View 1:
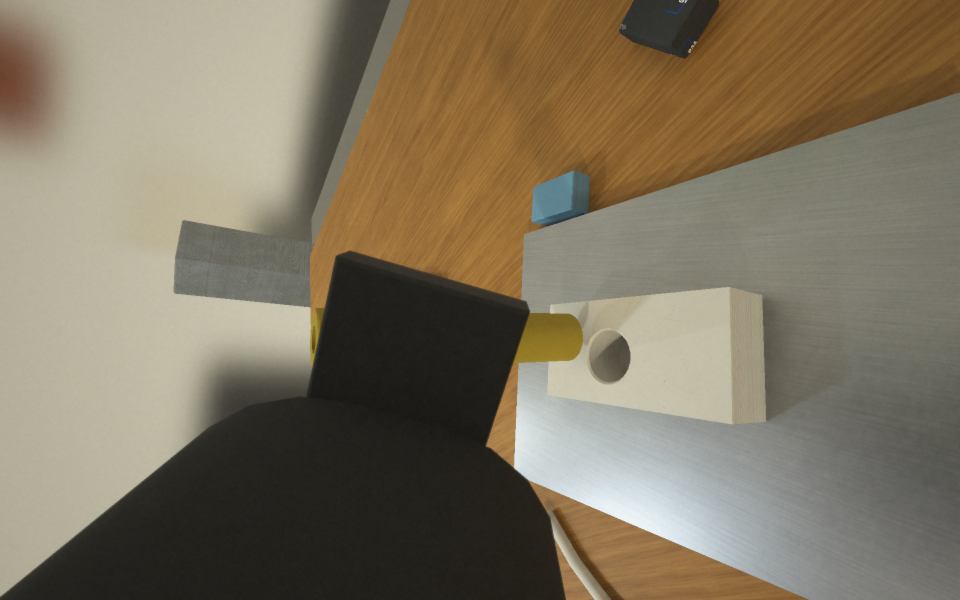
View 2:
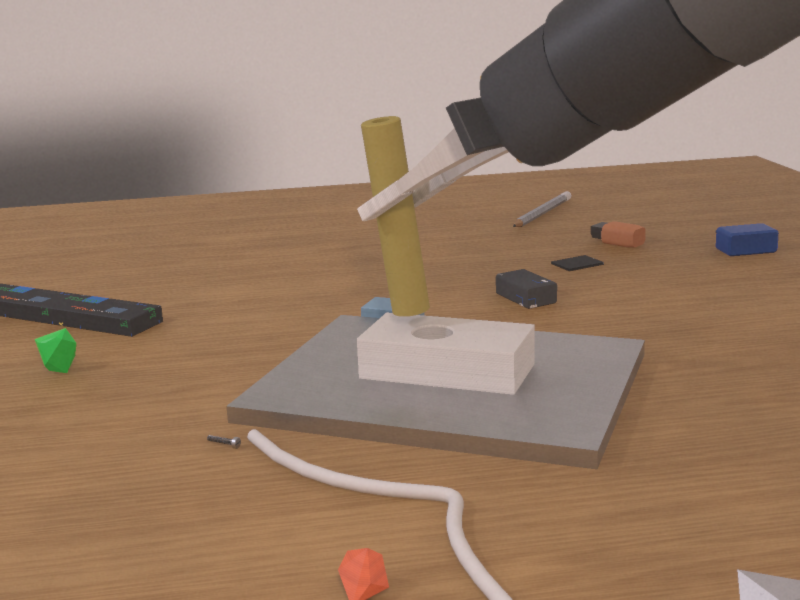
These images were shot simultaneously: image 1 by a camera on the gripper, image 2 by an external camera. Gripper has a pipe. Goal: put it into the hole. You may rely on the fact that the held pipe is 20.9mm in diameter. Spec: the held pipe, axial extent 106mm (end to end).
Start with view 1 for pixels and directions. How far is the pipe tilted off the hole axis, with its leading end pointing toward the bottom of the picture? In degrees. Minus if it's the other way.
-5

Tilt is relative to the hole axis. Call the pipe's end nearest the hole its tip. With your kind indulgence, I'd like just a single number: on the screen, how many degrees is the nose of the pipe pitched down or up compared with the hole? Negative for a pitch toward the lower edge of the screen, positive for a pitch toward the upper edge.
+5°

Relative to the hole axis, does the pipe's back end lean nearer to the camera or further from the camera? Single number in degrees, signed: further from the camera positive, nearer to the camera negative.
5

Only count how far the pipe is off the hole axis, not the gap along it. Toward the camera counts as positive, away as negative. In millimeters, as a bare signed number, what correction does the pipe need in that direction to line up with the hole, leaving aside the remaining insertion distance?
15.2
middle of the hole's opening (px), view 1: (607, 356)
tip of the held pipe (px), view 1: (566, 337)
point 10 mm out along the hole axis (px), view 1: (590, 354)
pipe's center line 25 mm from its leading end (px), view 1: (519, 337)
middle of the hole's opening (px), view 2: (432, 331)
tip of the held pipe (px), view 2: (411, 309)
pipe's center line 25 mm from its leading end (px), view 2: (404, 266)
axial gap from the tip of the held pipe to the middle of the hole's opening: 9.2 mm
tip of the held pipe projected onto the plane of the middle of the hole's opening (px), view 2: (411, 325)
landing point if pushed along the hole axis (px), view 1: (581, 338)

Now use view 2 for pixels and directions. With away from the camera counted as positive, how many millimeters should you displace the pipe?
-12.1 mm
